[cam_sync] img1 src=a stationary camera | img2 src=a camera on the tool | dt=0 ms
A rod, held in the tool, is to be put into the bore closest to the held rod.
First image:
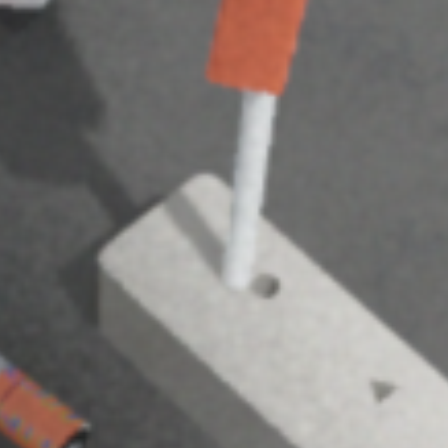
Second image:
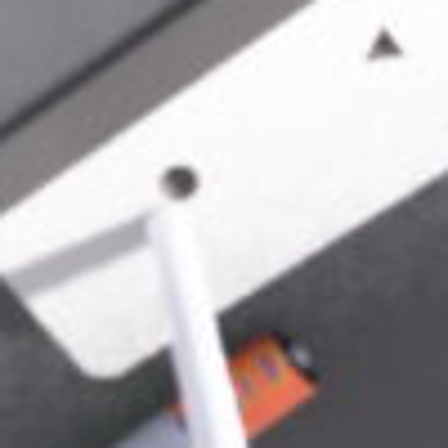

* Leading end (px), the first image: (236, 277)
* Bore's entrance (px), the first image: (265, 285)
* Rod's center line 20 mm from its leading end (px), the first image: (244, 209)
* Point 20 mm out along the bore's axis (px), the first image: (272, 217)
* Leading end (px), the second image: (167, 225)
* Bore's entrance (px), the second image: (178, 183)
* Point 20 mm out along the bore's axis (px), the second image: (197, 261)
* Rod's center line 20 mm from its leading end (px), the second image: (184, 302)
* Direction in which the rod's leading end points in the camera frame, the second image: [0.05, -0.45, 0.89]
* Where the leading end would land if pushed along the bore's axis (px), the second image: (166, 220)
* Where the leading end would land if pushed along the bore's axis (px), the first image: (235, 281)
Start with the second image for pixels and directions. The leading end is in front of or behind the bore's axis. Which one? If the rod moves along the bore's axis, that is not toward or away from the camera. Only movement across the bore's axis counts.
Behind
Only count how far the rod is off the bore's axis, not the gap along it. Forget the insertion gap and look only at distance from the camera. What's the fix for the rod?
Move it toward the camera.
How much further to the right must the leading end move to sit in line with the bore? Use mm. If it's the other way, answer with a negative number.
+2.6
